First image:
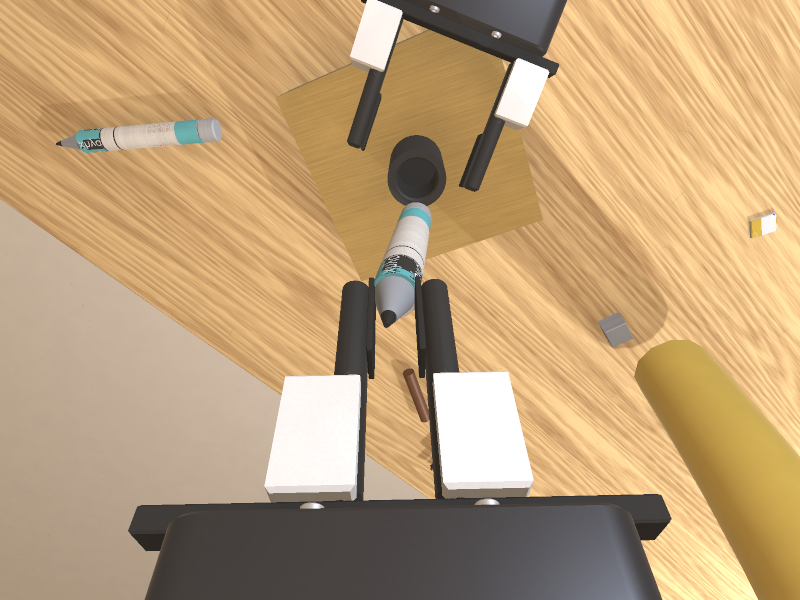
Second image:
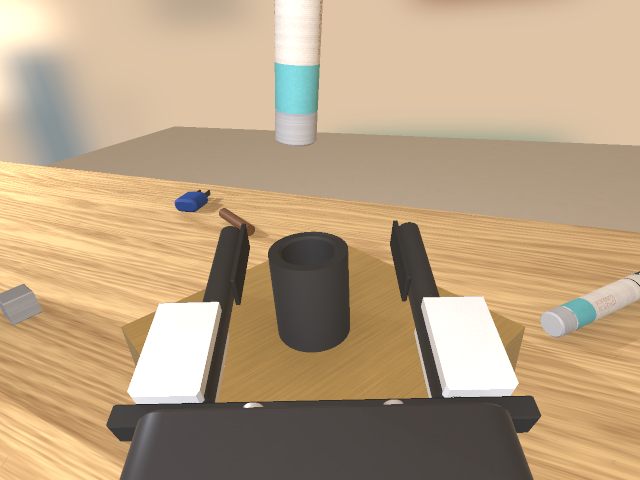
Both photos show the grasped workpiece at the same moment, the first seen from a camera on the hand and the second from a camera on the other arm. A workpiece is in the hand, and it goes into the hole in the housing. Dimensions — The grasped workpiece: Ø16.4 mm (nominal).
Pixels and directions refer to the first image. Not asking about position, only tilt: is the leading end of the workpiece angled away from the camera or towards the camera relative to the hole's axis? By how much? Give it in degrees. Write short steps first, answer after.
If it were straight, the workpiece would be seen about 20° from end-on
It's seen about 15° from end-on
Its tail end leans 20 - 15 = 5° towards the camera, so its leading end points away from the camera
Final answer: away, 5°

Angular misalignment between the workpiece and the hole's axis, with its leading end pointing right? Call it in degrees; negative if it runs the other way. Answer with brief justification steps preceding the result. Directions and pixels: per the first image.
Leading end at (416, 217)
50 mm back along its center line: (408, 246)
If it were straight, that would be at (417, 256)
The difference has a component of 8.7 px left
At about 2.32 px/mm, that's 8.7 / 2.32 = 3.8 mm
Its tail end leans asin(3.8 / 50) = 4° that way, so its leading end points right
Final answer: 4

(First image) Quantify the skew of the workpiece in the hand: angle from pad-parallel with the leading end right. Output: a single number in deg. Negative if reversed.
7

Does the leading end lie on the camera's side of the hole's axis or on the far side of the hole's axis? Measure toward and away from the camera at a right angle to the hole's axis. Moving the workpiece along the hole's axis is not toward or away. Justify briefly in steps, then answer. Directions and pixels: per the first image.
The first image: leading end at (416, 217), hole at (416, 179)
The second image: leading end at (295, 141), hole at (308, 249)
Let g be the gap along the axis, d the offset away from the first image's camera, and s the offset to the right in the first image
s ≈ -1.1 mm
In the first image it looks 19.1 mm out along the axis: 0.27 g + 0.96 d + 0.01 s = 19.1
In the second image it looks 43.6 mm out along the axis: 0.88 g + 0.46 d - 0.16 s = 43.6
Solving: g = 45.7 mm, d = 7.1 mm
Final answer: far side

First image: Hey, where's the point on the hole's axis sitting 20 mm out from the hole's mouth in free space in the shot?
(417, 189)

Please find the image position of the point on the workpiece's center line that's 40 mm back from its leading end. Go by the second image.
(298, 27)

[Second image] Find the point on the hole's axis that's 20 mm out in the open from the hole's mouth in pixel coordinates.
(304, 207)

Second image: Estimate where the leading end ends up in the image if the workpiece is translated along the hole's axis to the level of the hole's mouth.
(304, 242)

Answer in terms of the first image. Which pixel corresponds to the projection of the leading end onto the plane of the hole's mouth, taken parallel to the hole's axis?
(415, 191)
